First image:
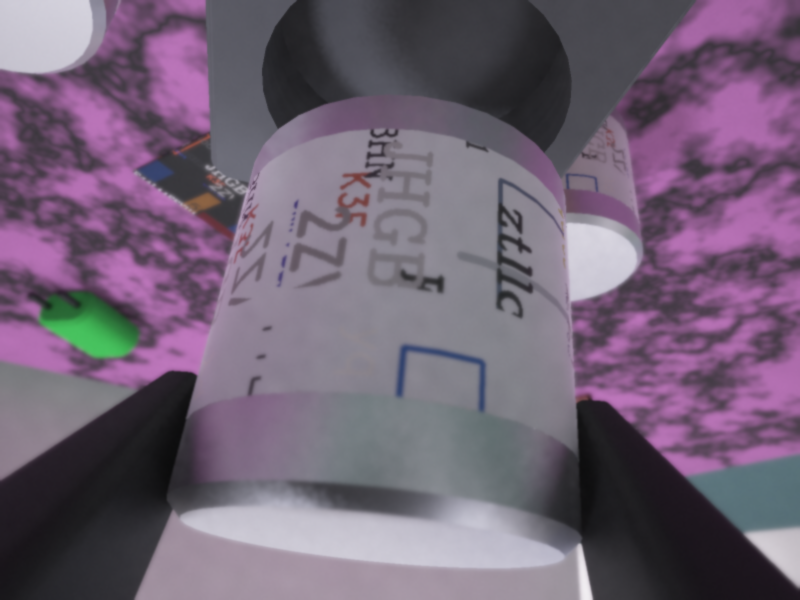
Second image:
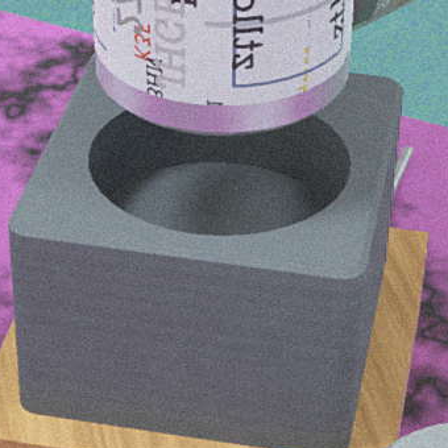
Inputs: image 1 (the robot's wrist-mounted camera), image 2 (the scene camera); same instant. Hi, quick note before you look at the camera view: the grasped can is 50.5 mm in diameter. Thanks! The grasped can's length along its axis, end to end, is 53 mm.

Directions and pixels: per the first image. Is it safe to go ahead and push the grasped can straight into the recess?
Yes. It's lined up and straight, so guide it straight in.
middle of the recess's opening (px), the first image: (414, 106)
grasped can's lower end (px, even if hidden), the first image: (407, 204)
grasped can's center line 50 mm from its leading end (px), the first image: (374, 520)
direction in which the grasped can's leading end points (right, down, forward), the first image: [0.09, -0.88, 0.47]
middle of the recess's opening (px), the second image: (219, 158)
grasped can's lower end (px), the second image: (222, 72)
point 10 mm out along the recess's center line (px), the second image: (220, 117)
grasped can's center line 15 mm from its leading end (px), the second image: (222, 5)
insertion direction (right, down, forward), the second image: [-0.03, 0.78, 0.62]
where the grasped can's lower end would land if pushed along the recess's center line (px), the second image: (220, 161)
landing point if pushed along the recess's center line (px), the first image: (414, 110)
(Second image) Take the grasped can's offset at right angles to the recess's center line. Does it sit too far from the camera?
No.
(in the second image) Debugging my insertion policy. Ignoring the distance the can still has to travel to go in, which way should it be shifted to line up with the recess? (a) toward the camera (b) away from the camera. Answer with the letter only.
b
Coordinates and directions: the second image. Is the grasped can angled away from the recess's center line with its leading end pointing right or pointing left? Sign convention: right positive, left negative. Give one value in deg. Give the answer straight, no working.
1
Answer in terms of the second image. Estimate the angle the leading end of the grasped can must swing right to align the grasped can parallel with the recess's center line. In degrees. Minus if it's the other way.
-1
